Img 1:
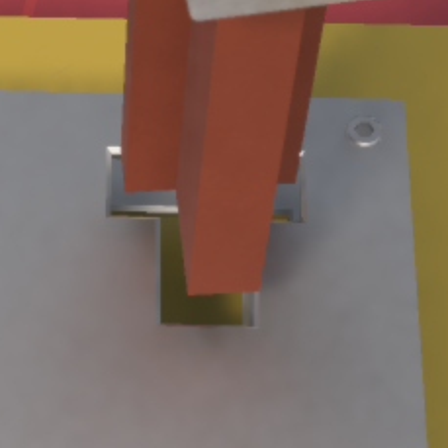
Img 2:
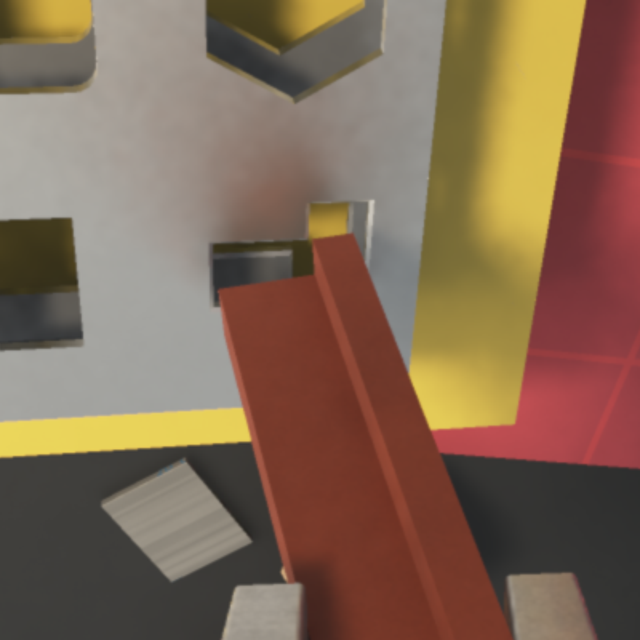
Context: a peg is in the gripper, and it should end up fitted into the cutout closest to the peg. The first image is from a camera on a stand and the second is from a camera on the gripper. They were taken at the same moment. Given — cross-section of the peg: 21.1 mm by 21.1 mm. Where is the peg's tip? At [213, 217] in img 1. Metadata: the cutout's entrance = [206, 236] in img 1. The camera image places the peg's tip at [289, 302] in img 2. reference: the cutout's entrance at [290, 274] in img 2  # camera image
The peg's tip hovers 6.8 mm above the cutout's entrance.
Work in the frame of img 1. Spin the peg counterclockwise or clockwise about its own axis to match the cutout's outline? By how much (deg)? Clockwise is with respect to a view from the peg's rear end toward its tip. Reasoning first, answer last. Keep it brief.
Across its tip, its midline runs from [127, 222] to [299, 213]
Matched to the cutout, that would run from [127, 215] to [300, 220]
So it's rolled about 5° counterclockwise
Answer: 5° clockwise
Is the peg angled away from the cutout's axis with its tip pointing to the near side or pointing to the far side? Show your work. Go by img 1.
Tip at [213, 217]
30 mm back along its center line: [230, 78]
If it were straight, that would be at [230, 88]
The difference has a component of 9.9 px to the far side
At about 7.64 px/mm, that's 9.9 / 7.64 = 1.3 mm
Its rear end leans asin(1.3 / 30) = 2° that way, so its tip points to the near side
Answer: Near side
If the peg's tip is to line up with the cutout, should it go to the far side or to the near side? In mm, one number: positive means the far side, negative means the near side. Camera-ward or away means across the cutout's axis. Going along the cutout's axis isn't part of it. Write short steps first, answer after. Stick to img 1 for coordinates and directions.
Img 1: tip at [213, 217], cutout at [206, 236]
Img 2: tip at [289, 302], cutout at [290, 274]
Let g be the gap along the axis, d the offset away from img 1's camera, and s the offset to the right in img 1
s ≈ 0.6 mm
In img 1 it looks 2.3 mm out along the axis: 0.47 g + 0.88 d = 2.3
In img 2 it looks -1.2 mm across the axis (right is positive): 0.94 d - 0.34 s = -1.2
Solving: g = 6.9 mm, d = -1.1 mm
Answer: 1.1
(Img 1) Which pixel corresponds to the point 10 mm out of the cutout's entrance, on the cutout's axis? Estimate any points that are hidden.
[211, 197]
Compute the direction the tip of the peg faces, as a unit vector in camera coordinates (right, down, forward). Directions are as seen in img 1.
[0.04, 0.56, 0.83]
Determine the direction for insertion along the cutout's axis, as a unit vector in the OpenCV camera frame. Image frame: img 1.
[0.04, 0.52, 0.85]
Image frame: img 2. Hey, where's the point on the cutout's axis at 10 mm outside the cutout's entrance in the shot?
[299, 311]
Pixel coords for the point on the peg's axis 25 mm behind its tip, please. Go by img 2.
[320, 401]
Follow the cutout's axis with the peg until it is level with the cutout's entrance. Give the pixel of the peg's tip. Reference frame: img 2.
[283, 277]
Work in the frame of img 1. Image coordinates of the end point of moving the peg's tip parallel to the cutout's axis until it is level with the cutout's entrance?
[210, 243]
